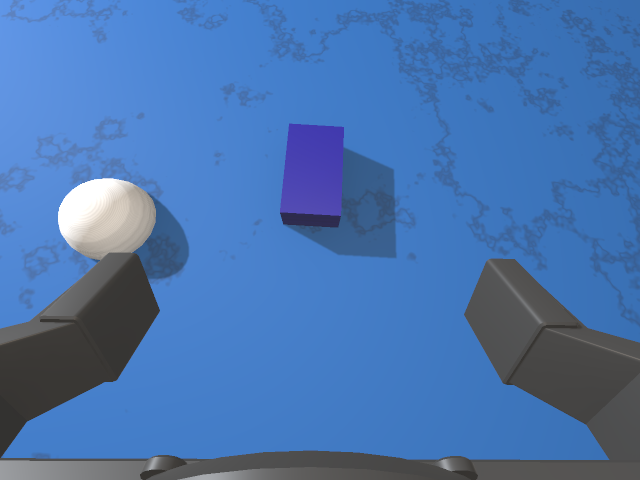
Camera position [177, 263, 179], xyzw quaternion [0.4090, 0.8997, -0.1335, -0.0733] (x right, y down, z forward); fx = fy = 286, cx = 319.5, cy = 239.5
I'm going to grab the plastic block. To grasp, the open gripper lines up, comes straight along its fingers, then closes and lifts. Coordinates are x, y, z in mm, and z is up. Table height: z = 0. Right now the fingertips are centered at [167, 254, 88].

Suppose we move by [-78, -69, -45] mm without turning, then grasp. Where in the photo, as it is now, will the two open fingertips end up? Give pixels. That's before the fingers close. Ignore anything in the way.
[222, 115] and [400, 120]

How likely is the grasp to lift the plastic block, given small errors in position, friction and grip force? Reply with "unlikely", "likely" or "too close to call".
unlikely

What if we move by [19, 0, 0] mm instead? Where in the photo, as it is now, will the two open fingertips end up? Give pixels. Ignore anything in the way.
[99, 332] and [440, 336]

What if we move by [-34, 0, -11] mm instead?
[236, 221] and [504, 226]

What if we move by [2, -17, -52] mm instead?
[182, 279] and [388, 282]

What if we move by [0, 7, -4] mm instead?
[170, 300] and [486, 304]

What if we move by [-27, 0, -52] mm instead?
[247, 260] and [446, 263]

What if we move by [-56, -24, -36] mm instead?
[248, 178] and [452, 183]

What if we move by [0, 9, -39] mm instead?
[212, 311] and [443, 314]

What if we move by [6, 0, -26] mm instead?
[173, 306] and [431, 309]
